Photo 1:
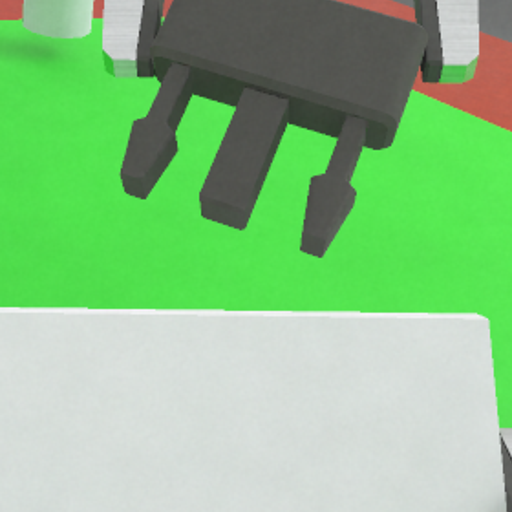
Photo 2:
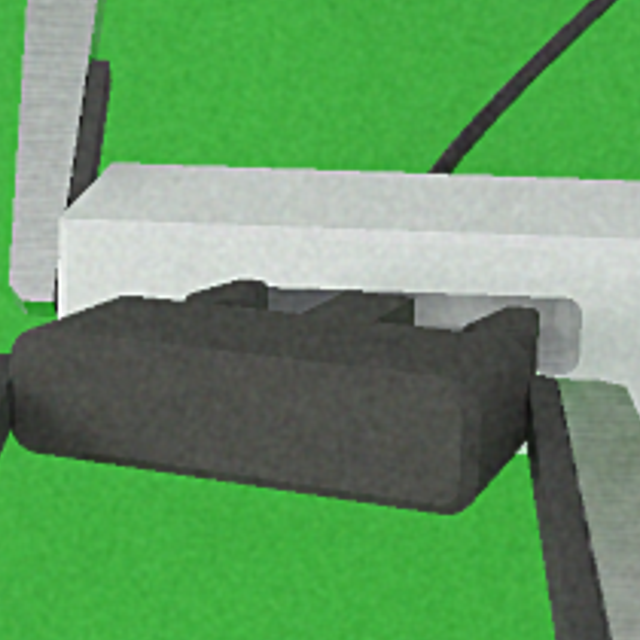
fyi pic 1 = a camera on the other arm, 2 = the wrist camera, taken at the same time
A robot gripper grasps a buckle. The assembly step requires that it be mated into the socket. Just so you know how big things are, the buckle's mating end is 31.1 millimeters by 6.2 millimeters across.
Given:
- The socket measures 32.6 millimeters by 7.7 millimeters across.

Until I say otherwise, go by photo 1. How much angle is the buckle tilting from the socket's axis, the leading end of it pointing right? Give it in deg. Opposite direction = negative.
-19
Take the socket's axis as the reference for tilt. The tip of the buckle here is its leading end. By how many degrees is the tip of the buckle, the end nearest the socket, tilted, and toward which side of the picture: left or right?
19° to the left
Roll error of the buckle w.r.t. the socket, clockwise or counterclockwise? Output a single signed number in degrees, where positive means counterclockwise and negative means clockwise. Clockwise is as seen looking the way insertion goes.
0
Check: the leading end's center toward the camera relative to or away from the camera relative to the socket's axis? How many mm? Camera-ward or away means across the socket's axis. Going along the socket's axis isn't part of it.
toward, 4 mm
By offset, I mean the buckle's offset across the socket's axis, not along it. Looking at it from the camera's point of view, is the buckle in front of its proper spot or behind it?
front
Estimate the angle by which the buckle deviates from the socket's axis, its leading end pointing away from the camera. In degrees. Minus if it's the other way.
+4
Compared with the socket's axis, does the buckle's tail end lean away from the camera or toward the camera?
toward
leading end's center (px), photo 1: (221, 215)
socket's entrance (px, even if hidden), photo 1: (191, 335)
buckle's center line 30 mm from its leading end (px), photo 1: (296, 32)
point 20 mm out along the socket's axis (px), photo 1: (196, 197)
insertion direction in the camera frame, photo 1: [-0.03, 0.91, -0.41]
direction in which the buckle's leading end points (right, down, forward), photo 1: [-0.36, 0.87, -0.33]
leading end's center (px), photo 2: (381, 327)
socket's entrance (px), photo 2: (413, 330)
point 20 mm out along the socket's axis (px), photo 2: (422, 390)
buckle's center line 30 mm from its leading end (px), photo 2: (249, 406)
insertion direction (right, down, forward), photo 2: [0.03, -0.13, 0.99]
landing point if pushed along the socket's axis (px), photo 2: (378, 288)
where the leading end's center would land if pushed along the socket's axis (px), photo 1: (217, 324)
